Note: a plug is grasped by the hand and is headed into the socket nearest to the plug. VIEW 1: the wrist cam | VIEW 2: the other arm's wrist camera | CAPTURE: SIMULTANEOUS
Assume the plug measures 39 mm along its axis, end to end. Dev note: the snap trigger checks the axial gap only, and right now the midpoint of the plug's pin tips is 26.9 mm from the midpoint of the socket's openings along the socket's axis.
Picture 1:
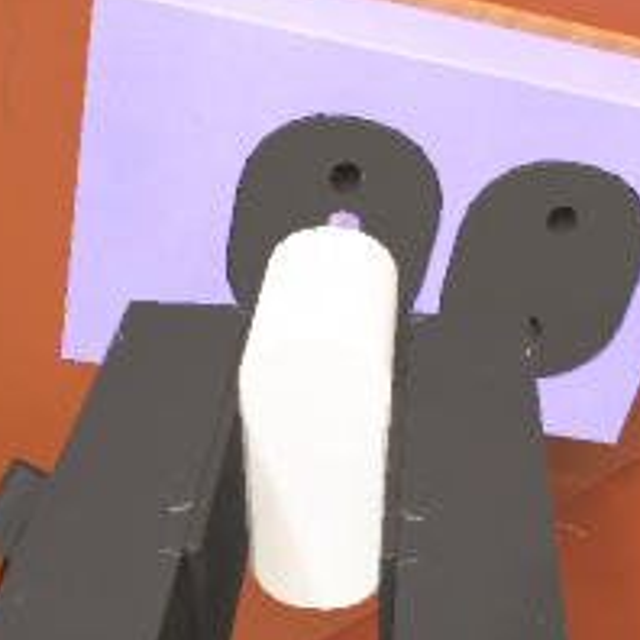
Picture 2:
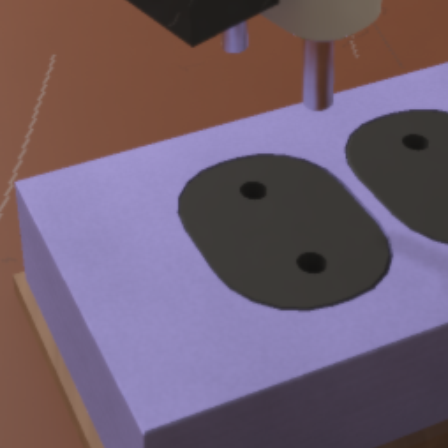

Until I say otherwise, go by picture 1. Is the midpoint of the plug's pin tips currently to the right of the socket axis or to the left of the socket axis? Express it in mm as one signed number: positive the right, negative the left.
+0.9
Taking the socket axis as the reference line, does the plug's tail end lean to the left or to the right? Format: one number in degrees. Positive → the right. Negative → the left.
-6.0
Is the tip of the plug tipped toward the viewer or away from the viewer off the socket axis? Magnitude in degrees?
away, 0.3°
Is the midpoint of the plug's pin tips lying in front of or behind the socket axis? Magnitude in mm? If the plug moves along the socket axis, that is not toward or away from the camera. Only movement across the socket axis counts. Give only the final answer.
in front, 4.9 mm
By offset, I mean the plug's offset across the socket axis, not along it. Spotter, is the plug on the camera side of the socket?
Yes
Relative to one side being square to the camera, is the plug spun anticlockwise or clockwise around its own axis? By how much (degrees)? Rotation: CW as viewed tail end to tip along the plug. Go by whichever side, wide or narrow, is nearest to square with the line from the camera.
anticlockwise, 7.3°
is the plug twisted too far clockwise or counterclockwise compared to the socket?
counterclockwise
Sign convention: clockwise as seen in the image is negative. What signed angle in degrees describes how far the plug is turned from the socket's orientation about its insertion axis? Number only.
11.6
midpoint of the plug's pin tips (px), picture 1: (343, 295)
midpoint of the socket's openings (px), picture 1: (333, 238)
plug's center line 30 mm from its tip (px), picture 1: (323, 431)
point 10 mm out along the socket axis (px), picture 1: (335, 269)
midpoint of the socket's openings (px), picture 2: (281, 225)
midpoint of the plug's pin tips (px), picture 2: (274, 74)
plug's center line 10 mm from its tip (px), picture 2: (273, 20)
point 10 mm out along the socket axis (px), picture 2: (285, 178)
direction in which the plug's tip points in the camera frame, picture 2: [0.13, 0.77, 0.62]
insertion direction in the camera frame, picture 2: [0.04, 0.81, 0.58]
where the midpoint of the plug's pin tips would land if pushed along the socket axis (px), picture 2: (264, 207)
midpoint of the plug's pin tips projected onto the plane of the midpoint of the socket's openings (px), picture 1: (337, 206)
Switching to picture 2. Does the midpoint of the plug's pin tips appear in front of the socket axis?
no
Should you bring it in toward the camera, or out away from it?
In toward the camera
